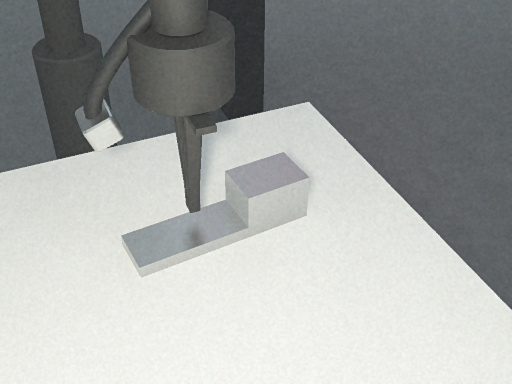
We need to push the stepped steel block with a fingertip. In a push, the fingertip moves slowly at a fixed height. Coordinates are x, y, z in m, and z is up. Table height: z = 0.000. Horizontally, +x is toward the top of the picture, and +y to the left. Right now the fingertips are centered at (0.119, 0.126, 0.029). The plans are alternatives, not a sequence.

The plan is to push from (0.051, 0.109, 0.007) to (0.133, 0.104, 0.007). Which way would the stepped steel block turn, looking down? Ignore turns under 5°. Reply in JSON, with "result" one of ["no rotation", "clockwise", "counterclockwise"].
{"result": "clockwise"}

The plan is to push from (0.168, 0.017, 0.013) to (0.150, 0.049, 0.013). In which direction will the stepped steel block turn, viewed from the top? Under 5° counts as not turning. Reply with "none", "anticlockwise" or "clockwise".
none

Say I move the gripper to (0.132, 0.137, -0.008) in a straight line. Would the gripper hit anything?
Yes.

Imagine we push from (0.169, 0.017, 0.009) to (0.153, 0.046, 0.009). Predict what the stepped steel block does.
It slides along with almost no turn.

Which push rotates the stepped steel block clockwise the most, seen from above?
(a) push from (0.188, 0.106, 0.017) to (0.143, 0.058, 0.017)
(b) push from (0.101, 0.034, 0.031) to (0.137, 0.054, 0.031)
(a)

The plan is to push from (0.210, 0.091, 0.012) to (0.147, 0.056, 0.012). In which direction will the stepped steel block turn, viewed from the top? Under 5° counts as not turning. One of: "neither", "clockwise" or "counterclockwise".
clockwise

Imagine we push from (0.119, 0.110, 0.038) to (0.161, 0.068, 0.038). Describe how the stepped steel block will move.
It slides, and turns clockwise by about 10° (seen from above).

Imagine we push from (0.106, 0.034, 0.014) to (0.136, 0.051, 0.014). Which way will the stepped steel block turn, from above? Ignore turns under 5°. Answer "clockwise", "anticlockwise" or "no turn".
anticlockwise

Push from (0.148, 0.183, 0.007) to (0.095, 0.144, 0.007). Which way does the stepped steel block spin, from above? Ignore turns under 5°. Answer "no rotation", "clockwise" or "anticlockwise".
anticlockwise

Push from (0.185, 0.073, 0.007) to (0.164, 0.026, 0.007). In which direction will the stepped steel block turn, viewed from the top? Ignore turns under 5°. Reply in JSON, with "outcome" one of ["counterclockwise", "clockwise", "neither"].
{"outcome": "clockwise"}

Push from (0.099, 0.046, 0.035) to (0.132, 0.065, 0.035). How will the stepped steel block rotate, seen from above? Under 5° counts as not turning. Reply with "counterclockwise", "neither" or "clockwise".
counterclockwise

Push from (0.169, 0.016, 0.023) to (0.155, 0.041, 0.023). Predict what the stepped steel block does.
It slides along with almost no turn.

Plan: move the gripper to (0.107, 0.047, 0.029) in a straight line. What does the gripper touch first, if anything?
The stepped steel block

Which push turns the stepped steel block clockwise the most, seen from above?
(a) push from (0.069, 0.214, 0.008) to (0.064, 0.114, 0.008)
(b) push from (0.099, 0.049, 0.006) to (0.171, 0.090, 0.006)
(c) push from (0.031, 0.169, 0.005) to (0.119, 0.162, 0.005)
(c)
